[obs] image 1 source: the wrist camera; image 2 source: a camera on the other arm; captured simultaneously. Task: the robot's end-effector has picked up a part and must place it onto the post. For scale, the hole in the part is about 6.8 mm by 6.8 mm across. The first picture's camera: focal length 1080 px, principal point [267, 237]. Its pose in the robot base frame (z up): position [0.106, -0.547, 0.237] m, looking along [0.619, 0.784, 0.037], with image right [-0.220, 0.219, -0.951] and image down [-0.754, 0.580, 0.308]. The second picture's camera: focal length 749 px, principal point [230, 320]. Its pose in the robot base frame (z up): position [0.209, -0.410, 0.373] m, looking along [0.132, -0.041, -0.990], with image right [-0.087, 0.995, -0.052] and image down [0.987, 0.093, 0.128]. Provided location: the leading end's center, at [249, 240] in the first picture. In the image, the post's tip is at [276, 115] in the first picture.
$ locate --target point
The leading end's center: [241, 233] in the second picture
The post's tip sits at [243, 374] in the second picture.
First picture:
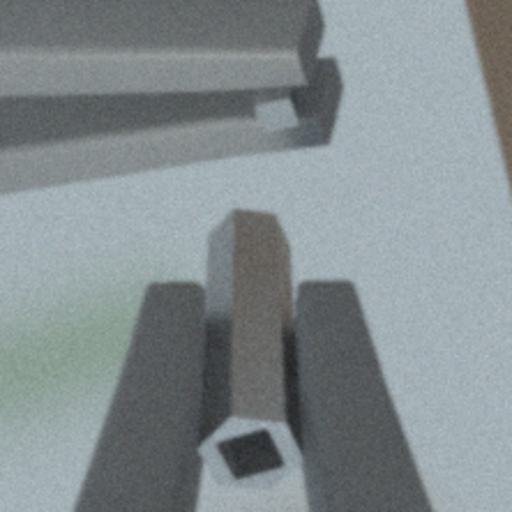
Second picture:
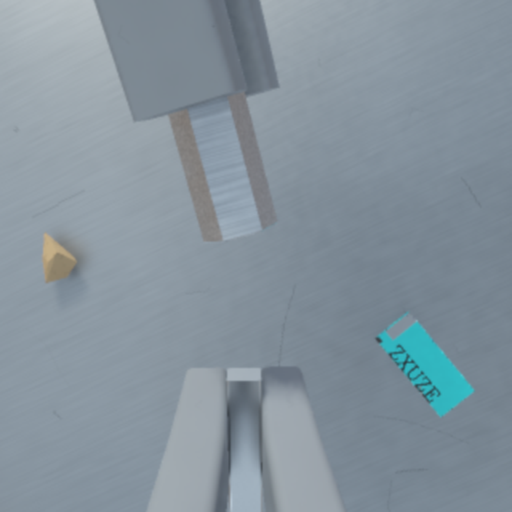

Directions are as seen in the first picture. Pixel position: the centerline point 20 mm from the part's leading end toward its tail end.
[249, 317]
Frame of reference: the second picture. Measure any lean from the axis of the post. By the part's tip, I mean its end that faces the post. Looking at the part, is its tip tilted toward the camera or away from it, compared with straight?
toward
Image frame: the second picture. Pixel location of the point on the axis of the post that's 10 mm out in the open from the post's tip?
[243, 323]
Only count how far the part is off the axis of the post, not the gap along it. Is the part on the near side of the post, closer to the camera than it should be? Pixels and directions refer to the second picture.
Yes
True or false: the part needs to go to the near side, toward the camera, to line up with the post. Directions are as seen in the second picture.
False
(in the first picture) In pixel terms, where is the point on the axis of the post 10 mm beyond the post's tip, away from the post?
[279, 155]
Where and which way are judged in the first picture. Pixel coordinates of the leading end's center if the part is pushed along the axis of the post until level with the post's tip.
[246, 122]
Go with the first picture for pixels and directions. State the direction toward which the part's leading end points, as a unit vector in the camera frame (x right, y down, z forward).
[-0.02, -0.54, 0.84]
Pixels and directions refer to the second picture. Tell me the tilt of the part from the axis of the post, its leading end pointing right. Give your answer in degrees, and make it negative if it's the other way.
14
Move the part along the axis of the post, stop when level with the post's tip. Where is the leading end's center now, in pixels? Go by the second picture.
[243, 385]
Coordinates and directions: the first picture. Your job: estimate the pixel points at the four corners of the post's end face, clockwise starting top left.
[254, 106], [289, 98], [299, 124], [264, 133]
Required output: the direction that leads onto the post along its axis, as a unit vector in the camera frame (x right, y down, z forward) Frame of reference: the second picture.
[0.02, 0.95, 0.30]
